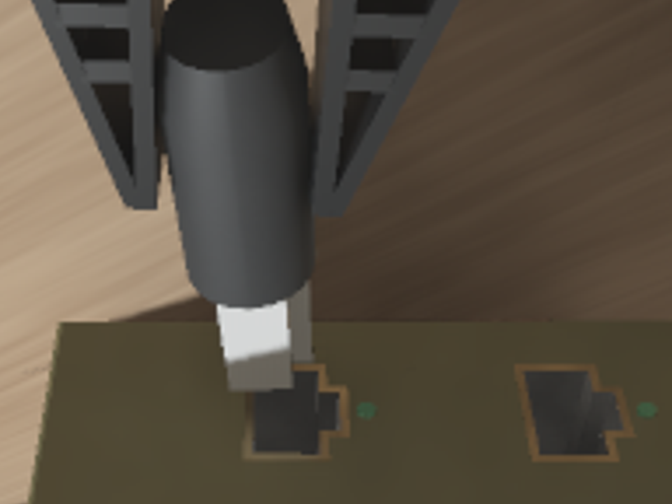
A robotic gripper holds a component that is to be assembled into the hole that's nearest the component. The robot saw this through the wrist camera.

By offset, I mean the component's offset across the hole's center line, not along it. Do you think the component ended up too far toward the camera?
No
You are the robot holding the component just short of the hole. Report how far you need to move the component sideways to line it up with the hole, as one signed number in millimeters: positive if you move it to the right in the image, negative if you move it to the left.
+2.7 mm
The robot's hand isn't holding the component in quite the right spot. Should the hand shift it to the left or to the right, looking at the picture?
It should shift it to the right.
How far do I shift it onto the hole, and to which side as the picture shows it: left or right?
2.7 mm to the right
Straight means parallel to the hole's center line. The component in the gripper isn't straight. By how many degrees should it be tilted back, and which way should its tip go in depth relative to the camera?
9°, tip toward the camera
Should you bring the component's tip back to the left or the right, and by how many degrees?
The left, 4°
